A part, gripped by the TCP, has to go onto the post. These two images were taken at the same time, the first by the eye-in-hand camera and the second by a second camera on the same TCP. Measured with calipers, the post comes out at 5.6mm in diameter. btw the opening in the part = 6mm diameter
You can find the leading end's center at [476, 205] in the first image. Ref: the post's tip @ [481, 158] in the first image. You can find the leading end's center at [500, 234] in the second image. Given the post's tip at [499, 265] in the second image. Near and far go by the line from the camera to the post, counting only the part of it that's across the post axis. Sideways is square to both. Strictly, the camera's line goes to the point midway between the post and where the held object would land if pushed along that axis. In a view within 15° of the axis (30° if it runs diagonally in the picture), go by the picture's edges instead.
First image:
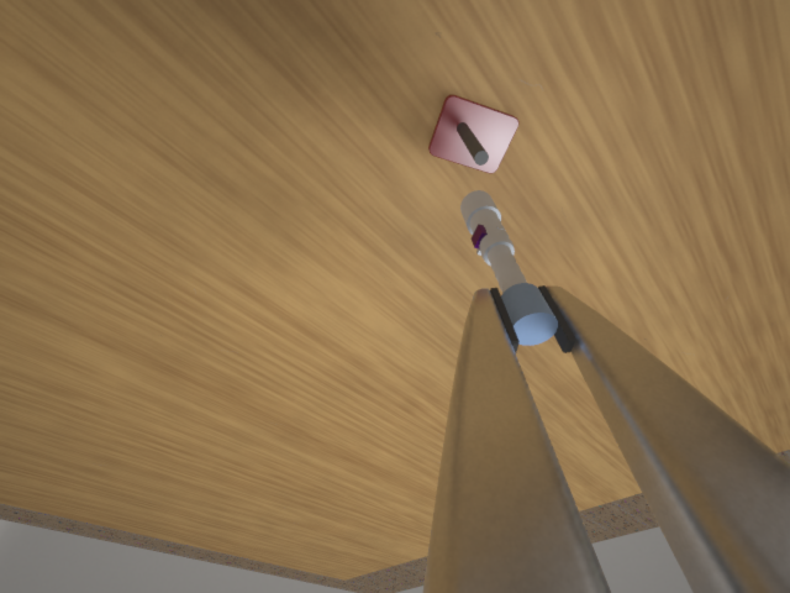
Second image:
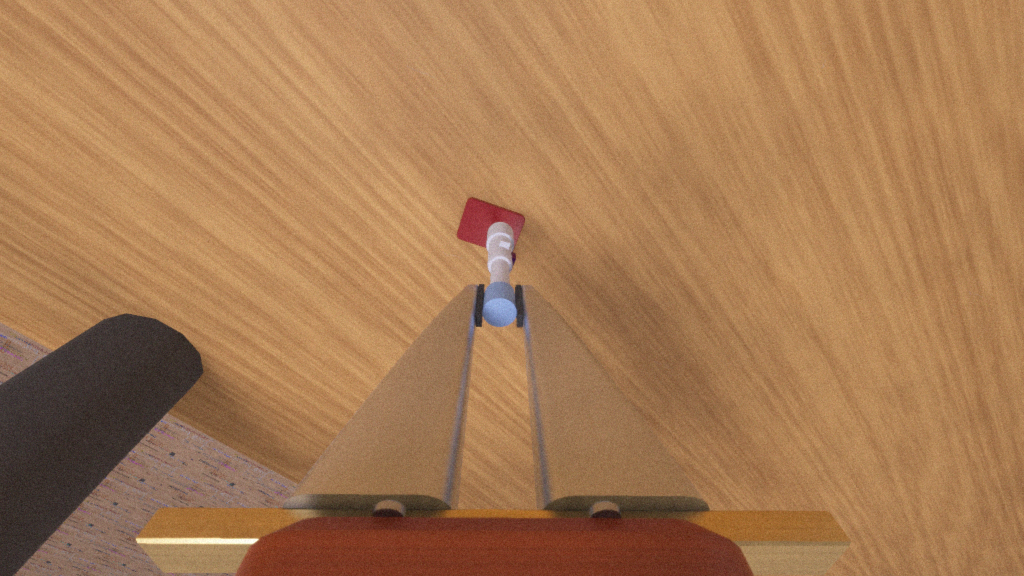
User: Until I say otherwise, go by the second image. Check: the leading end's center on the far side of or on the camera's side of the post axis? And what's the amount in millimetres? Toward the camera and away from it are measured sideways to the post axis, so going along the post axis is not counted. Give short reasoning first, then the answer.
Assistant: The second image: leading end at [500, 234], post at [499, 265]
The first image: leading end at [476, 205], post at [481, 158]
Let g be the gap along the axis, d the offset away from the second image's camera, and s the offset to the right in the second image
s ≈ 0.4 mm
In the second image it looks -15.8 mm out along the axis: 0.44 g + 0.9 d = -15.8
In the first image it looks 14.4 mm out along the axis: 0.39 g - 0.73 d - 0.56 s = 14.4
Solving: g = 2.4 mm, d = -18.7 mm
Answer: Camera's side, 18.7 mm
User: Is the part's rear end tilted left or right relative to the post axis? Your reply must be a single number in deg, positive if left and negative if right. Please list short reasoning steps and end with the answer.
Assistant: Leading end at [500, 234]
50 mm back along its center line: [499, 280]
If it were straight, that would be at [499, 280]
The difference has a component of 0.0 px right
At about 2.47 px/mm, that's 0.0 / 2.47 = 0.0 mm
Its rear end leans asin(0.0 / 50) = 0° that way
Answer: 0
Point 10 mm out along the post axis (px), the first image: [487, 167]
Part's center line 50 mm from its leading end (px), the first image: [508, 275]
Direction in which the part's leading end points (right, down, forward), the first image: [-0.03, -0.64, 0.77]
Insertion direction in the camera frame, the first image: [-0.03, -0.64, 0.77]
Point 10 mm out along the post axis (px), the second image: [499, 273]
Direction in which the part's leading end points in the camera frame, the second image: [0.00, -0.51, 0.86]
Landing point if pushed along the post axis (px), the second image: [500, 232]
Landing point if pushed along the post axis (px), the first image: [475, 203]
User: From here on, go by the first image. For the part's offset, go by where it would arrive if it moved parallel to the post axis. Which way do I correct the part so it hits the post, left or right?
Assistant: right
